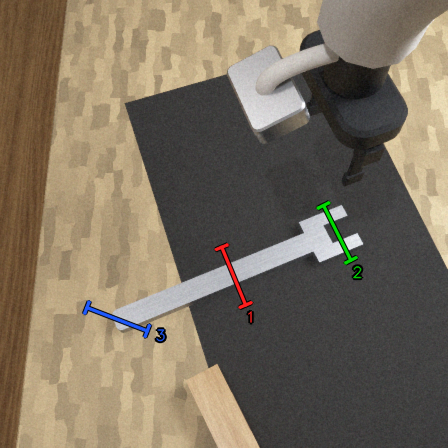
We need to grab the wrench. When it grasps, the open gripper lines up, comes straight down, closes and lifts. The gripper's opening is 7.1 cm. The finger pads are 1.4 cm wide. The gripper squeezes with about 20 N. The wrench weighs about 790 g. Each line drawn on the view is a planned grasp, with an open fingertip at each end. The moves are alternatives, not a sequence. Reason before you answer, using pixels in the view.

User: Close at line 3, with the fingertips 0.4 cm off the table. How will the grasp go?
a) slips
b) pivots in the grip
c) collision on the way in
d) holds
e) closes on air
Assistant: Open fingertips: (86, 307) and (147, 330)
Way in: clear.
The fingers overlap it by 0.9 cm from their tips.
They meet a corner or a slope.
That's too steep for friction to hold.
Answer: a

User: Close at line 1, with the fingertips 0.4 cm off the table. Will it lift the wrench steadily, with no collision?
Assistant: Open fingertips: (221, 247) and (245, 305)
Way in: clear.
The fingers overlap it by 1.0 cm from their tips.
Width at the pads: 2.3 cm
Once gripped, the pads press on it head-on.
Weight: about 790 g
Center of mass: (247, 268), 1.7 cm horizontally from the middle of where it's gripped
The pads can hold that.
Answer: Yes
